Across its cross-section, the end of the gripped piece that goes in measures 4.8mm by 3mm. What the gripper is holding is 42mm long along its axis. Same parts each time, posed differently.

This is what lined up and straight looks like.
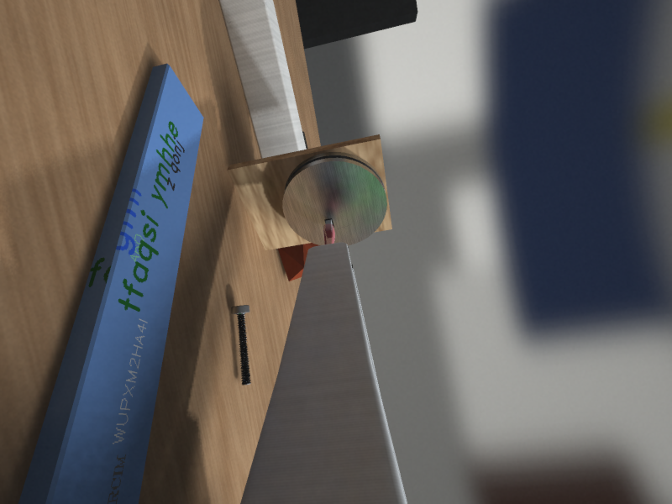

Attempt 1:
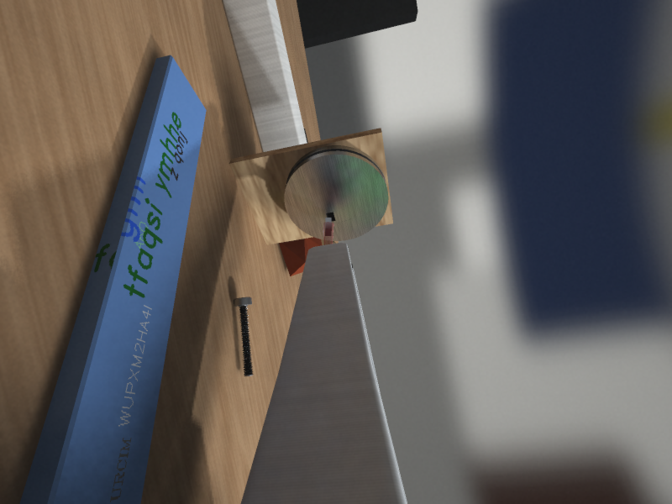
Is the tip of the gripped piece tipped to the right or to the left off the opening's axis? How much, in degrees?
left, 1°
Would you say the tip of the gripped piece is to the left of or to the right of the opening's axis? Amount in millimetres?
left, 1.3 mm
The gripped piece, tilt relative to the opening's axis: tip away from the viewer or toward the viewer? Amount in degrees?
toward, 3°
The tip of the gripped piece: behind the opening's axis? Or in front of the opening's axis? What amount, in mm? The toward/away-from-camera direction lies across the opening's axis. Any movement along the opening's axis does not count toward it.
behind, 0.3 mm
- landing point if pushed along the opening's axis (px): (328,217)
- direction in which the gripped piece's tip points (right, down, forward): [-0.03, -0.71, 0.70]

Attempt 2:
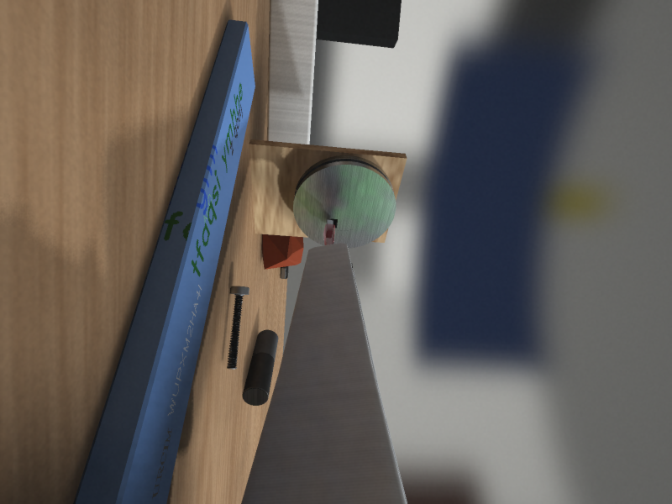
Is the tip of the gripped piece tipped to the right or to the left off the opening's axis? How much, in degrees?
0°
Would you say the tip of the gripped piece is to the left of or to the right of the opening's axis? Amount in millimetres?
left, 2.2 mm
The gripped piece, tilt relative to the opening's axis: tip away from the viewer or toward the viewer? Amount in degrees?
0°
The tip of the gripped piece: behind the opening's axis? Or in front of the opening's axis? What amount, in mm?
in front, 1.1 mm
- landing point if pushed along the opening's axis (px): (329,221)
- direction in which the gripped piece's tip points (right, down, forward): [-0.01, -0.68, 0.73]
